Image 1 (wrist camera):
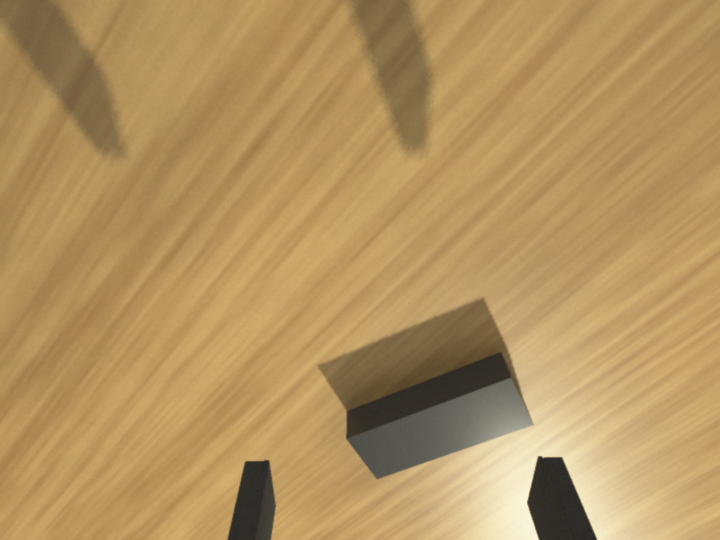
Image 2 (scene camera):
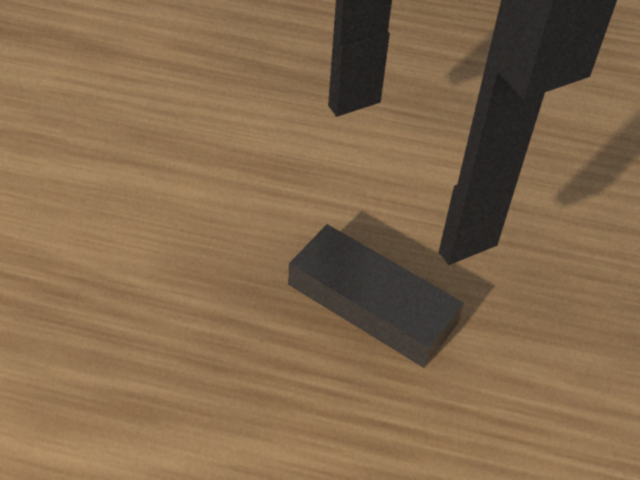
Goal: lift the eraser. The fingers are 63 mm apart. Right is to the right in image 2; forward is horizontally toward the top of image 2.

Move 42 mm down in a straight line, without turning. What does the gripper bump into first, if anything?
The eraser
